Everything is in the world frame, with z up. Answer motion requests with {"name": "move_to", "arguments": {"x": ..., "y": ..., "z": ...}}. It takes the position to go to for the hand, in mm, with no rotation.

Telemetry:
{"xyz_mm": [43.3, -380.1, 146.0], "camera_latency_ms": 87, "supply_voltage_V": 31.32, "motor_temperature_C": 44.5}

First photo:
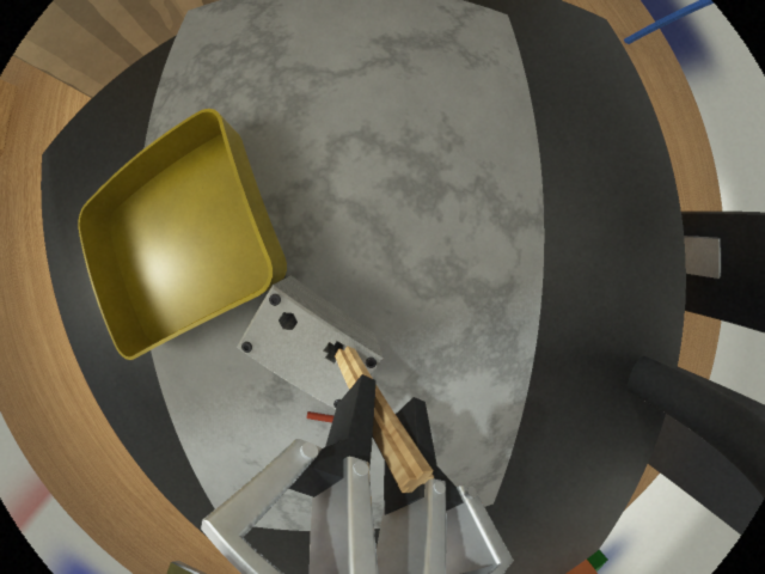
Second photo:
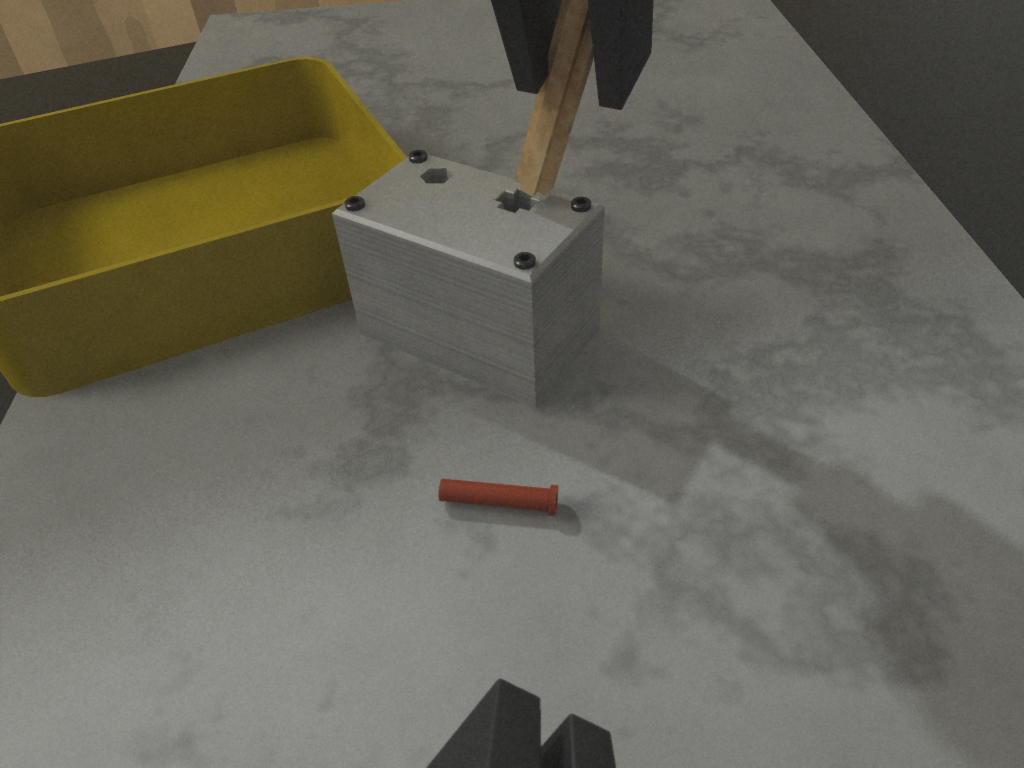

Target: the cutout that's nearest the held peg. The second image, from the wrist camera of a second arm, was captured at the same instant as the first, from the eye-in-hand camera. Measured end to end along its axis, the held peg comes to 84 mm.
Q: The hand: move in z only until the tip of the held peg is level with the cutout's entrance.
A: {"name": "move_to", "arguments": {"x": 43.3, "y": -380.1, "z": 141.3}}

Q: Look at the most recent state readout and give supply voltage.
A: 31.32 V
